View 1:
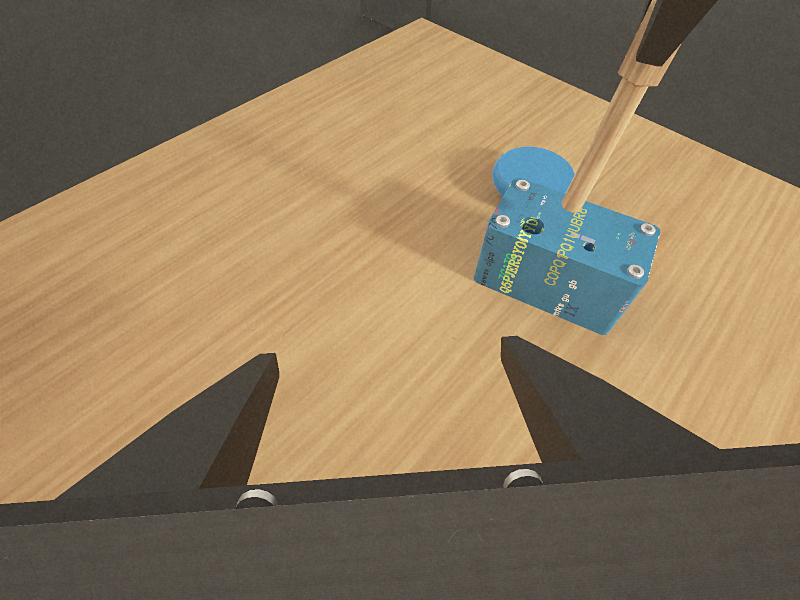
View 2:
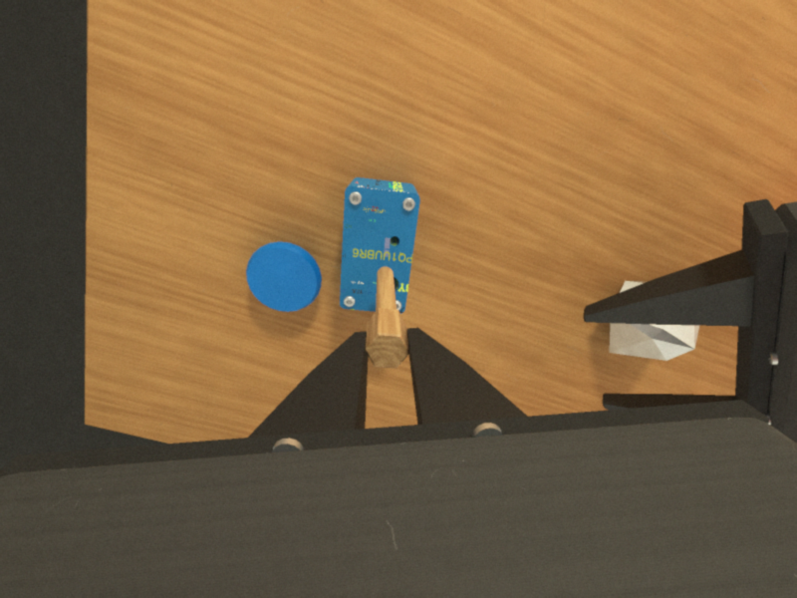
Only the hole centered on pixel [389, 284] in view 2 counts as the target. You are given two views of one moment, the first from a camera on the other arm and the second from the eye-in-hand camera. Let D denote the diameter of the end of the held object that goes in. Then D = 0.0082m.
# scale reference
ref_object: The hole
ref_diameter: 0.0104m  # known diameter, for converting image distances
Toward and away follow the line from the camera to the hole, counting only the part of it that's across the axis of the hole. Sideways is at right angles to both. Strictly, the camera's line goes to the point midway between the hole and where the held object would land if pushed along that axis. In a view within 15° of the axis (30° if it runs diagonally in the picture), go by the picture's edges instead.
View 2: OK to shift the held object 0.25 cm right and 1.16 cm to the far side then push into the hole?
Not yet. Swing the held object's tail end 2° to the far side, pivoting on its leading end. Then make that move, and slide it straight in.
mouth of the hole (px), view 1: [532, 225]
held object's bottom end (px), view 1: [571, 205]
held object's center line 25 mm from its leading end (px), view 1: [597, 155]
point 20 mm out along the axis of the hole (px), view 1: [546, 189]
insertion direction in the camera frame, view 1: [-0.04, 0.58, 0.82]
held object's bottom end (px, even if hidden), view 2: [385, 274]
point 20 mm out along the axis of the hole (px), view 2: [389, 300]
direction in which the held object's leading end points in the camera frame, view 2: [-0.05, -0.39, 0.92]
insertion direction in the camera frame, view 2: [-0.03, -0.43, 0.90]
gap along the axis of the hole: 1.36 cm
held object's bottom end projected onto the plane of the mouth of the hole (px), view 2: [385, 264]
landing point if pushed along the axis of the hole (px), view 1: [560, 229]
